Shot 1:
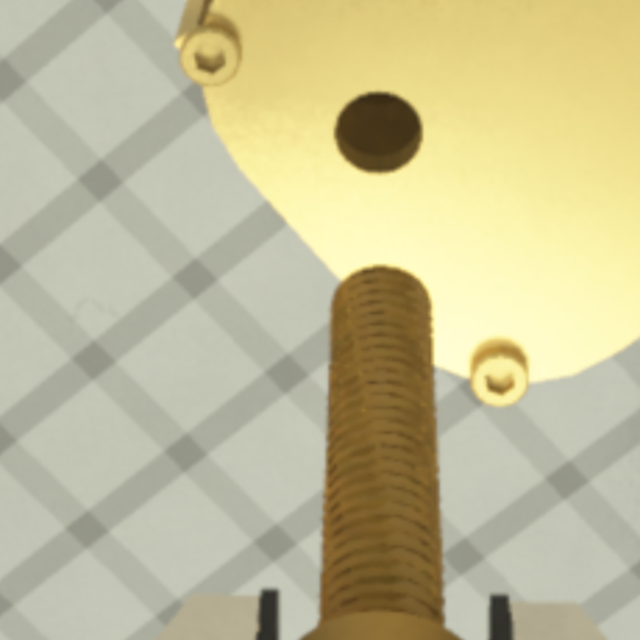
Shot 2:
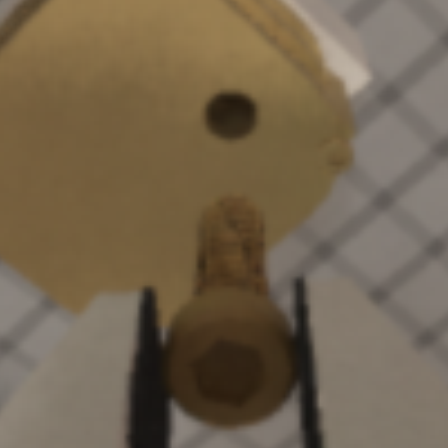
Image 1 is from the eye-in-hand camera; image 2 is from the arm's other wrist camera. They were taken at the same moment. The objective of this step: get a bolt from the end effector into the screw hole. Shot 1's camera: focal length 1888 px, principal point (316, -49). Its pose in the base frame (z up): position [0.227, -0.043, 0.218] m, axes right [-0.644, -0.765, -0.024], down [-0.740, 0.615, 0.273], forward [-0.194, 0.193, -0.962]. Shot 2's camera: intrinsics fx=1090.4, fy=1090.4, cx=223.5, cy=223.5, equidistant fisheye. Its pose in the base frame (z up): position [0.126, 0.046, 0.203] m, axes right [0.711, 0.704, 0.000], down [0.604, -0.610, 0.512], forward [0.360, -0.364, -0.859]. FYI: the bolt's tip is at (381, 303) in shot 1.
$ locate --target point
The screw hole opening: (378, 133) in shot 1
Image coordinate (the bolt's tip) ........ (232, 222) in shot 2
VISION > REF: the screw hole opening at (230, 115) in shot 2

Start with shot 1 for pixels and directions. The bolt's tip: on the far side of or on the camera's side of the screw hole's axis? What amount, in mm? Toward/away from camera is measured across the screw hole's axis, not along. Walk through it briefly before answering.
Shot 1: tip at (381, 303), screw hole at (378, 133)
Shot 2: tip at (232, 222), screw hole at (230, 115)
Let g be the gap along the axis, d the offset away from shot 1's camera, and s the offset to the right in shot 1
s ≈ -0.1 mm
In shot 1 it looks 13.0 mm out along the axis: 0.36 g + 0.93 d = 13.0
In shot 2 it looks 13.3 mm out along the axis: 0.42 g - 0.9 d + 0.09 s = 13.3
Solving: g = 33.7 mm, d = 0.9 mm
Answer: far side, 0.9 mm
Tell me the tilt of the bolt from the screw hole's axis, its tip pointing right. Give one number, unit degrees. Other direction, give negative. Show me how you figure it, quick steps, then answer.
Tip at (381, 303)
30 mm back along its center line: (381, 603)
If it were straight, that would be at (386, 522)
The difference has a component of 6.2 px left
At about 16.05 px/mm, that's 6.2 / 16.05 = 0.4 mm
Its rear end leans asin(0.4 / 30) = 1° that way, so its tip points right
Answer: +1
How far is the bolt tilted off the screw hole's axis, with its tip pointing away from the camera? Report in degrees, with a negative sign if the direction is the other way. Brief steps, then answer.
Tip at (381, 303)
30 mm back along its center line: (381, 603)
If it were straight, that would be at (386, 522)
The difference has a component of 86.6 px away from the camera
At about 14.02 px/mm, that's 86.6 / 14.02 = 6.2 mm
Its rear end leans asin(6.2 / 30) = 12° that way, so its tip points towards the camera
Answer: -12
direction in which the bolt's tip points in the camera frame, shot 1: [0.03, -0.47, 0.88]
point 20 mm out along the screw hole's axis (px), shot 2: (231, 178)
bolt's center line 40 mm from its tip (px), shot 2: (229, 365)
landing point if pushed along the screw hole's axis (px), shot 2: (230, 110)
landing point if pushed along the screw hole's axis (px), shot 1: (378, 142)
